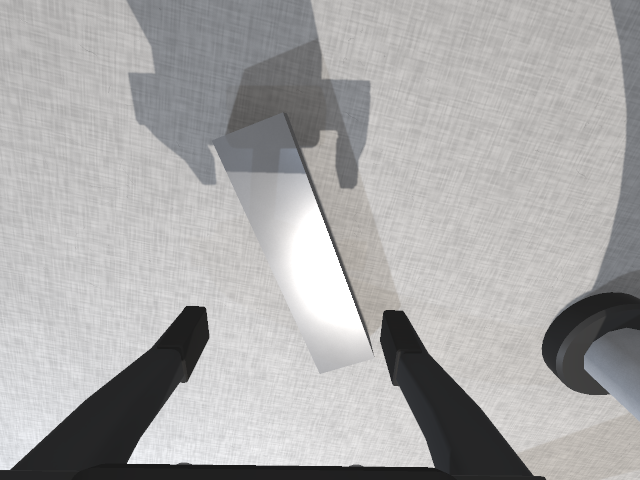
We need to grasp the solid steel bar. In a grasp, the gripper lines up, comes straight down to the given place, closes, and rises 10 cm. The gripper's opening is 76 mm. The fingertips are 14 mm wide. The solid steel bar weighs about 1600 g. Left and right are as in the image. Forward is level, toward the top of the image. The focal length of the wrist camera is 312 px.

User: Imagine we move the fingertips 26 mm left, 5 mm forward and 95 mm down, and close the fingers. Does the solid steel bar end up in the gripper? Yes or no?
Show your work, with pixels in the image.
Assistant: Open fingertips: (214, 237) and (320, 239)
Their height above the table: 6 mm
Way in: a finger hits the solid steel bar at (322, 238).
Answer: No
